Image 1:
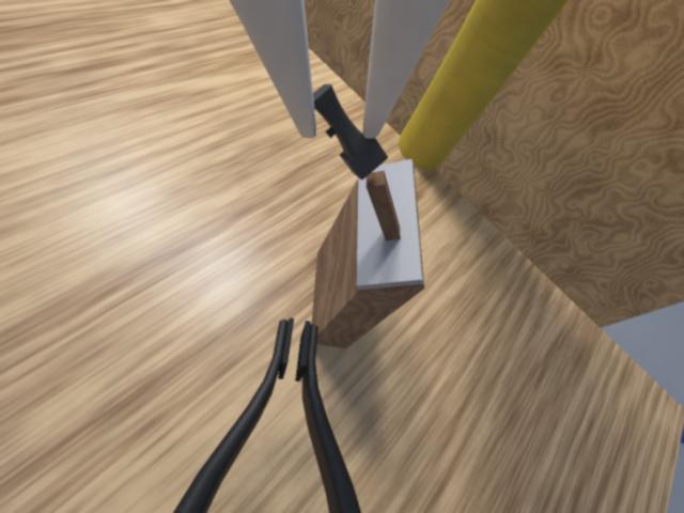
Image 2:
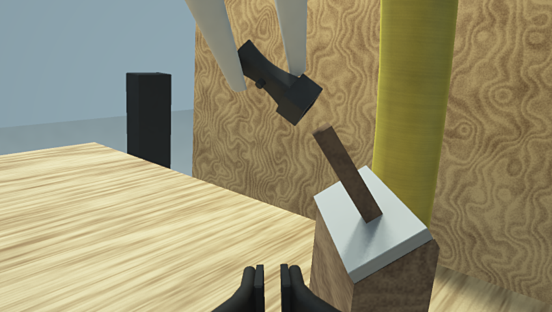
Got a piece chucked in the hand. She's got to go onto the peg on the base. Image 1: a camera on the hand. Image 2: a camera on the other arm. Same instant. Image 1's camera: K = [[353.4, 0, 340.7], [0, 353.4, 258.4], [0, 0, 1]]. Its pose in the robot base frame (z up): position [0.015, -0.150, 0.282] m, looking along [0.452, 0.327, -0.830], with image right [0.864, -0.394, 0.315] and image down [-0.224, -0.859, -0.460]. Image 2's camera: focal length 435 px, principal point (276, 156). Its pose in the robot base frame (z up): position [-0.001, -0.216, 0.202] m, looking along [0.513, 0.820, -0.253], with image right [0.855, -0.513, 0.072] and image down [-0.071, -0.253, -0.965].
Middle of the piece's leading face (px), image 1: (369, 165)
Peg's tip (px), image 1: (375, 178)
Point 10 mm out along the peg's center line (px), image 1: (370, 163)
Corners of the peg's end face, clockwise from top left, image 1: (366, 173), (384, 170), (384, 184), (366, 187)
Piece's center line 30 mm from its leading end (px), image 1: (328, 106)
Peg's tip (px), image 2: (320, 129)
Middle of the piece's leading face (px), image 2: (308, 107)
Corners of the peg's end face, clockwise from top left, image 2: (310, 132), (327, 121), (331, 125), (313, 136)
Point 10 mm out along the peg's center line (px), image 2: (309, 109)
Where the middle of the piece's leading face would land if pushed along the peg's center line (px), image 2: (322, 130)
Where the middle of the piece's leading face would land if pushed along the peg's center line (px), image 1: (375, 182)
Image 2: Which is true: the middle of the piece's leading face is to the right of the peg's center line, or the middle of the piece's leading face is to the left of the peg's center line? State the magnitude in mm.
Right, 0.2 mm
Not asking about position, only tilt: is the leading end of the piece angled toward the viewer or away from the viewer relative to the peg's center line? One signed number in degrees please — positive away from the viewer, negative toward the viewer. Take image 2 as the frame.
-17
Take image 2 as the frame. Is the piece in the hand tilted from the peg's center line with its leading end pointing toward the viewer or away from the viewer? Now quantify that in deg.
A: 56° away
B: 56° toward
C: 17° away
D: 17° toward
D
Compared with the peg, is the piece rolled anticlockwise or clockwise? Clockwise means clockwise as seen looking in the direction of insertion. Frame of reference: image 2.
Anticlockwise
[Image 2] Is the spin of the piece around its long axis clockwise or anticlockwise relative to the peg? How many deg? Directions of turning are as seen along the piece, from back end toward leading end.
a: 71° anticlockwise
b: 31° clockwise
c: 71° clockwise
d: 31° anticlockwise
d
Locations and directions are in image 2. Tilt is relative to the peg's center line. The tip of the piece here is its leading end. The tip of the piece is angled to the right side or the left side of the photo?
It is angled to the right side.
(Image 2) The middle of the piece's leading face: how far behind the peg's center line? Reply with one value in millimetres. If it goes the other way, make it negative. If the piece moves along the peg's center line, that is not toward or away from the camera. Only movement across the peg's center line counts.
-2.2
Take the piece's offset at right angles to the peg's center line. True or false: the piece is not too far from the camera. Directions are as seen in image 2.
True
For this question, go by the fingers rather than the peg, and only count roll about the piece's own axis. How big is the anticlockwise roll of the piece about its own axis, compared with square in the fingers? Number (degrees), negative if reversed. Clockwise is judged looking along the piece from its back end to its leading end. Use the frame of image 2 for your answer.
19
